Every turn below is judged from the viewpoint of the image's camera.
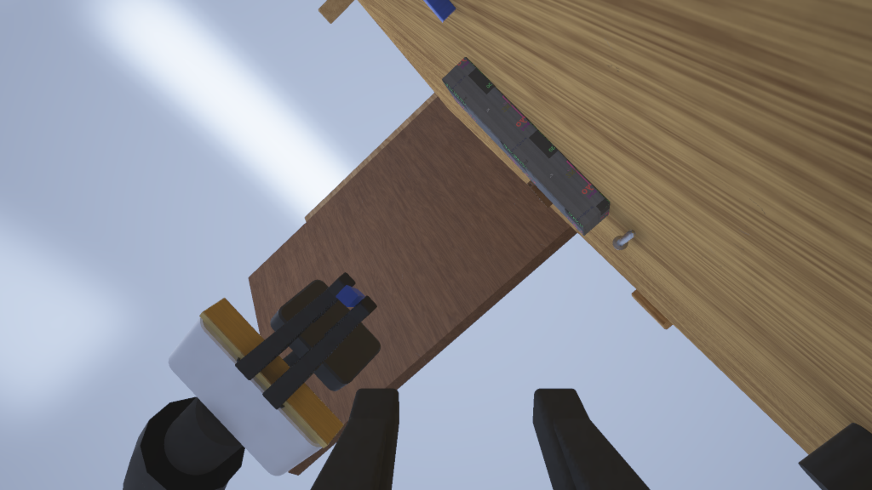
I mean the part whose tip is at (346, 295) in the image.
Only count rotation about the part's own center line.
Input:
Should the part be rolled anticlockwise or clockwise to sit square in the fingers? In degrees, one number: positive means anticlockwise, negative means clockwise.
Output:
-4.5
